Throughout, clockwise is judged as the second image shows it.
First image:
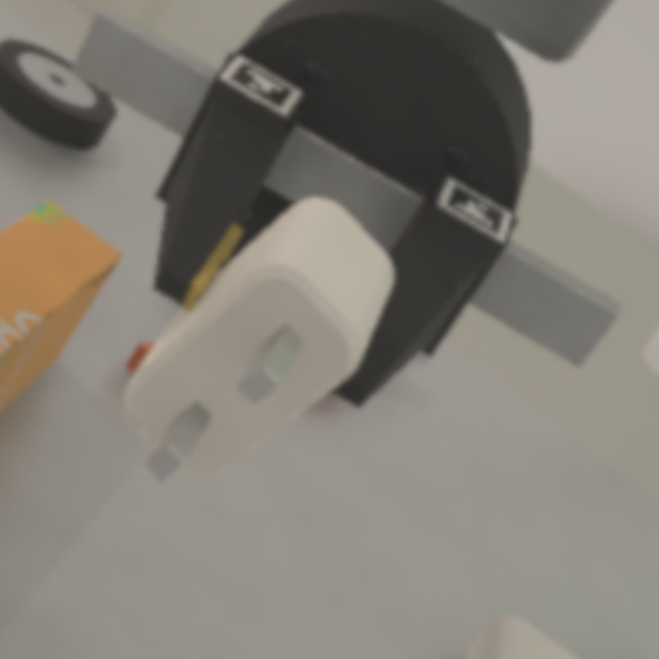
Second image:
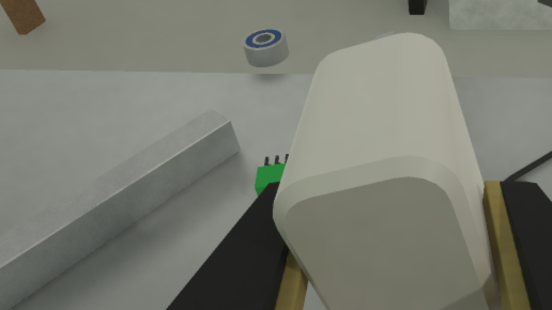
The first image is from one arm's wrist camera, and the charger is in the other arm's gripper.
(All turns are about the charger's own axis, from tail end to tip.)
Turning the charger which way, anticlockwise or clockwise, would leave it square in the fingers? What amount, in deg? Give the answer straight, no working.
17° clockwise

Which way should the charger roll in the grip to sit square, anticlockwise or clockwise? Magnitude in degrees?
17° clockwise
